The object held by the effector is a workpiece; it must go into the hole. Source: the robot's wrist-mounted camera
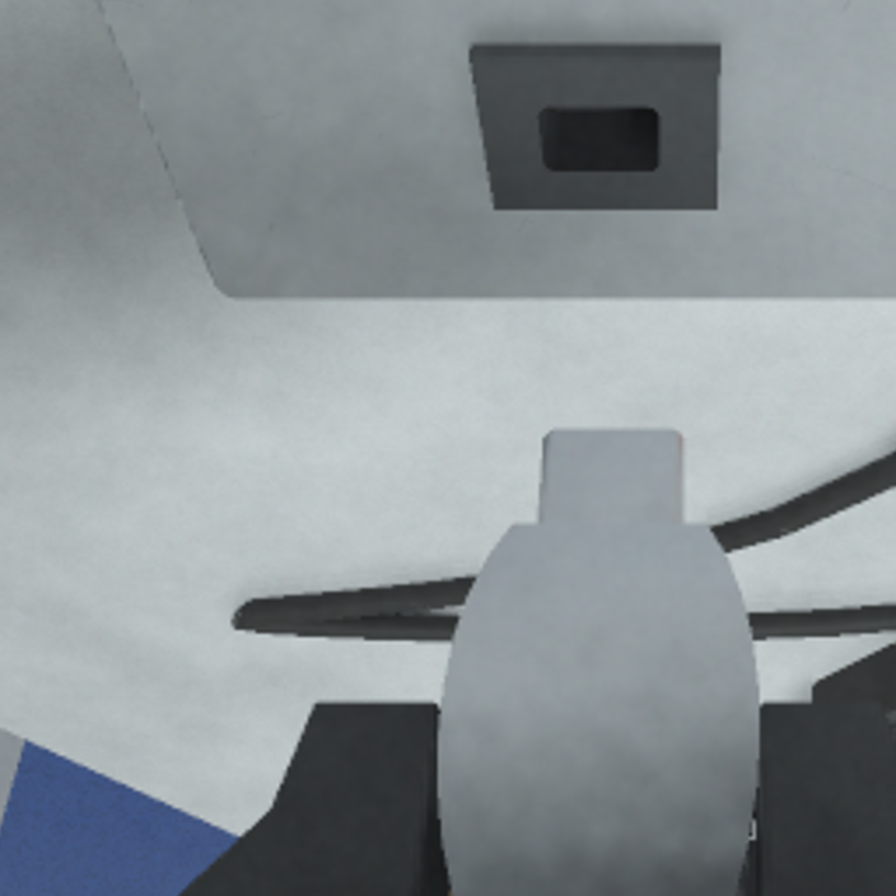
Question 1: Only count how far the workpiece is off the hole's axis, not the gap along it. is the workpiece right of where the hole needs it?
yes

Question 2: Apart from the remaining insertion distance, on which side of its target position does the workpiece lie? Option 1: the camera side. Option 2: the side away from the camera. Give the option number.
1

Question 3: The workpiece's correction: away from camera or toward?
Away from the camera.

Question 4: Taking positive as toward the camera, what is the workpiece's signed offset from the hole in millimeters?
+4 mm
